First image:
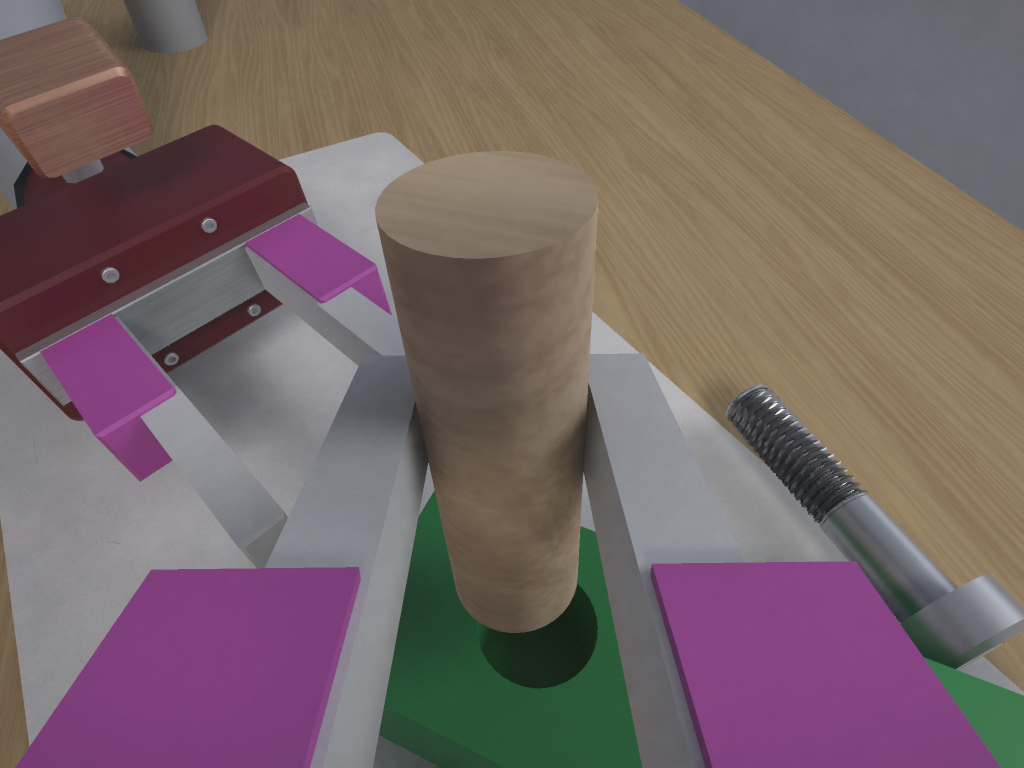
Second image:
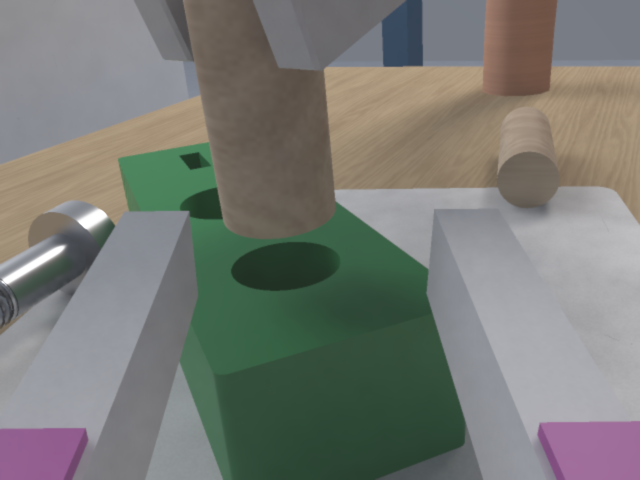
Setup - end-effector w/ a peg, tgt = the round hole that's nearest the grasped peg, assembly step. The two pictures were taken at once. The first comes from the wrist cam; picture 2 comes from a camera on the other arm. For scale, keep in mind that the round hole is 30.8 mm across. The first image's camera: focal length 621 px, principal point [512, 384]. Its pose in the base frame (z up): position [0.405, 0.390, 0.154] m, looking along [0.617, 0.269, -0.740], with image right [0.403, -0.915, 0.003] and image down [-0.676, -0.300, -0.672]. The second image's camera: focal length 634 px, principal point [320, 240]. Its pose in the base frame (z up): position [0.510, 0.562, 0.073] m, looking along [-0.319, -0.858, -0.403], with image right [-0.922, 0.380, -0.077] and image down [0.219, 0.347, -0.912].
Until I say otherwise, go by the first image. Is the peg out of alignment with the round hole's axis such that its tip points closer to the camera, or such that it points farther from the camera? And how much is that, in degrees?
Closer, 4 degrees
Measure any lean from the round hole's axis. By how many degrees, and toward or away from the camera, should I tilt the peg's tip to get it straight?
4 degrees, away from the camera.
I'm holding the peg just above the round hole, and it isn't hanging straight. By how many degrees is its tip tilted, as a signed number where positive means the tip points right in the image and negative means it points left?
3°
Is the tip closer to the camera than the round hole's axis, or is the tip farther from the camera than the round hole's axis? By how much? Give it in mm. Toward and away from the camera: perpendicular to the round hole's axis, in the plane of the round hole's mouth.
Farther, 4 mm
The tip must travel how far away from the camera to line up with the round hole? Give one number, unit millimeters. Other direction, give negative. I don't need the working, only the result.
-4
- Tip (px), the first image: [516, 572]
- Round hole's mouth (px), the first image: [537, 623]
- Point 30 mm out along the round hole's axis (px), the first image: [541, 570]
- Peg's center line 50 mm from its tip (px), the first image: [504, 432]
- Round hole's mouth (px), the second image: [285, 264]
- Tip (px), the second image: [279, 211]
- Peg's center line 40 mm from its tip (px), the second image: [258, 54]
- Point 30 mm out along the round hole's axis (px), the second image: [274, 161]
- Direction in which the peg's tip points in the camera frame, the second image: [0.09, 0.87, 0.48]
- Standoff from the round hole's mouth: 19 mm
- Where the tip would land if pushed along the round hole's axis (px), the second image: [286, 276]
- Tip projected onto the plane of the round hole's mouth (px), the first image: [515, 605]
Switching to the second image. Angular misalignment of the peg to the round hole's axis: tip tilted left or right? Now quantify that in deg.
Right, 1 degree
